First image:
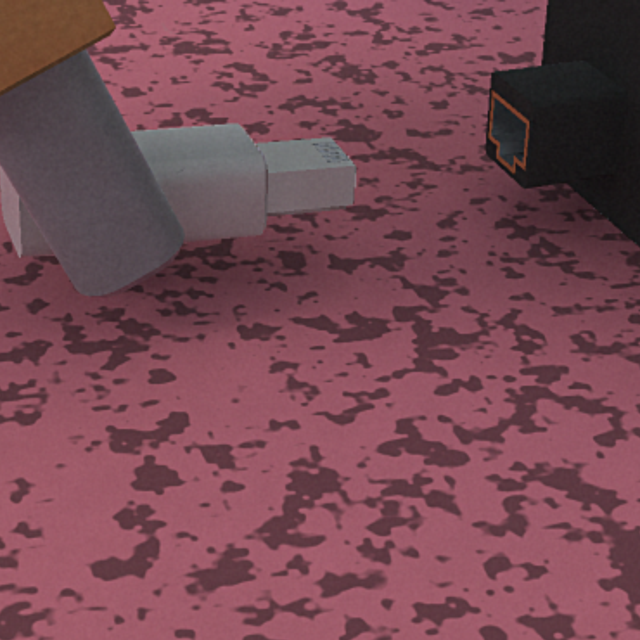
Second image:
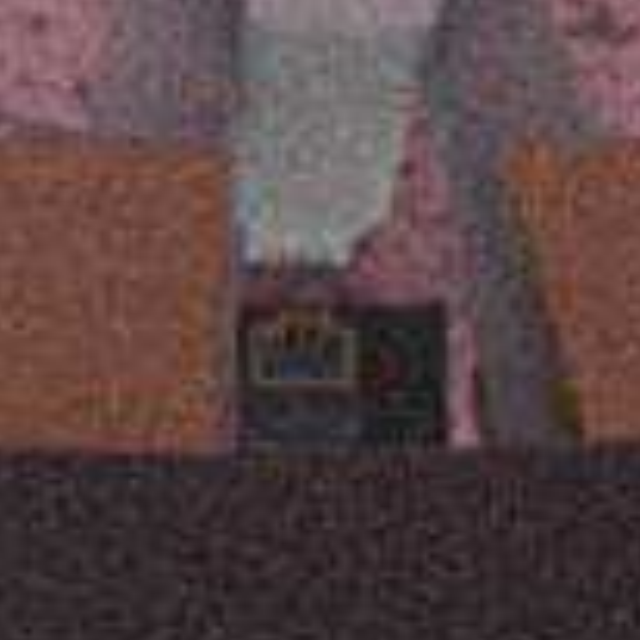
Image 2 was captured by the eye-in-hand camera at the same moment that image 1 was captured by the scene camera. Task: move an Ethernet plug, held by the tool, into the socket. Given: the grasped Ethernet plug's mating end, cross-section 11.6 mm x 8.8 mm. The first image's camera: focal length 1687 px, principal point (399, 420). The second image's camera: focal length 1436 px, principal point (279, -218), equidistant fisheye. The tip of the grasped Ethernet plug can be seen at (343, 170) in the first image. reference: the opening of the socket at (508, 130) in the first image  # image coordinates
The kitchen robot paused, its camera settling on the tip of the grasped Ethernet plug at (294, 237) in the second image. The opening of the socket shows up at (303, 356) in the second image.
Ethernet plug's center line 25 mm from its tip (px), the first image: (189, 184)
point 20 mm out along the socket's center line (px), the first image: (397, 145)
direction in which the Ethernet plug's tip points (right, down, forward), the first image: [0.93, -0.13, 0.34]
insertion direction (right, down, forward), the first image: [0.92, -0.18, 0.35]
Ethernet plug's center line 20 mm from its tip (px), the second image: (309, 154)
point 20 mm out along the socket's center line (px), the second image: (310, 291)
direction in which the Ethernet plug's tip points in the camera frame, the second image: [-0.07, 0.70, 0.71]
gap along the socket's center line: 30.2 mm
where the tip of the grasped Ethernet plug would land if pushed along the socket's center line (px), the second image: (285, 342)
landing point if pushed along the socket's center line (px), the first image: (514, 146)
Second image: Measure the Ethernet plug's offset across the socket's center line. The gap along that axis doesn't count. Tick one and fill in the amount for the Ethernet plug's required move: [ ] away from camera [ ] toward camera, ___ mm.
Toward camera, 1.7 mm
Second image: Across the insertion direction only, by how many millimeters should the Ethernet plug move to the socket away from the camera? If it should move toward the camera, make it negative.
-1.7 mm
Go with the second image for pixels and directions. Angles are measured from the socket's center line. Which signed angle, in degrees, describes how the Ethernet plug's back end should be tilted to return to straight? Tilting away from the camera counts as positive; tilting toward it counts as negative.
+1.7°
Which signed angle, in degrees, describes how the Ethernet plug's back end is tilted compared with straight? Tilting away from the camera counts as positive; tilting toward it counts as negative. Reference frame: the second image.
-1.7°
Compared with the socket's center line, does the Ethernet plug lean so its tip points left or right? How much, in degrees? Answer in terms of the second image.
2.4° left
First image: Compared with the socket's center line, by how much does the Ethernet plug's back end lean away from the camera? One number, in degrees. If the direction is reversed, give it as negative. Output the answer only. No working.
1.1
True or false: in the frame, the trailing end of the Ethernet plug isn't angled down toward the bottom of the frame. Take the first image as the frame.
True
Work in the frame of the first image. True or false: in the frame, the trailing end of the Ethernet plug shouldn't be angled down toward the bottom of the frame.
False
